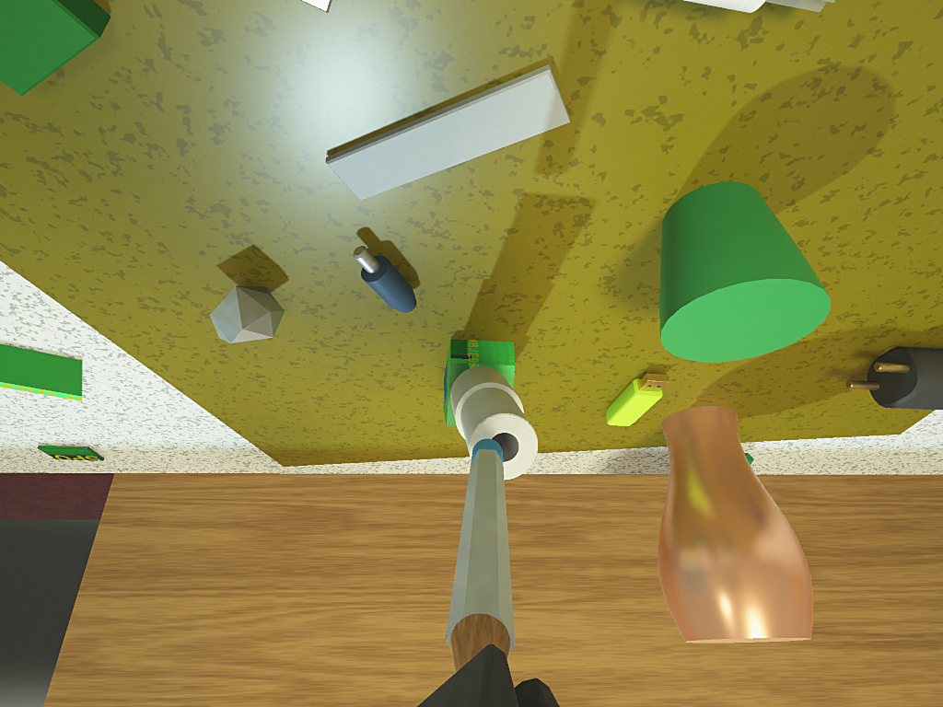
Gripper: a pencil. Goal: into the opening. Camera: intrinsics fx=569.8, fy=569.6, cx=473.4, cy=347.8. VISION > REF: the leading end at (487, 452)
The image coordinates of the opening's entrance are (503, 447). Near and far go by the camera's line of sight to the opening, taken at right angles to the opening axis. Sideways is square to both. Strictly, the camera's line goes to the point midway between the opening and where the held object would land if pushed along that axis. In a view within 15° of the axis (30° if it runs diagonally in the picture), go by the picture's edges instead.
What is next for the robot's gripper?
Swing the pencil's rear end 5° right and 8° farther from the camera, pivoting on its leading end. Shift the pencil 5.8 mm right and 3.2 mm farther from the camera. Then push it straight in.

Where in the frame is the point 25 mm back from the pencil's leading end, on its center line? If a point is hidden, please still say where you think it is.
(486, 475)

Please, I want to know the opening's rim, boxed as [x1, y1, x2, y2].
[488, 432, 519, 461]

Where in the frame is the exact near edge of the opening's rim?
(498, 433)

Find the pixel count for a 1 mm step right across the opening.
2.9

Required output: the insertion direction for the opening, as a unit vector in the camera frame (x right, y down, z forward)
[-0.10, -0.17, 0.98]

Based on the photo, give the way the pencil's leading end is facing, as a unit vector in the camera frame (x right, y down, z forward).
[0.03, -0.07, 1.00]

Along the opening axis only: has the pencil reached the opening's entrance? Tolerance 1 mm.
no

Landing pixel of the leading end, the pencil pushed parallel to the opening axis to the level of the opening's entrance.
(484, 445)
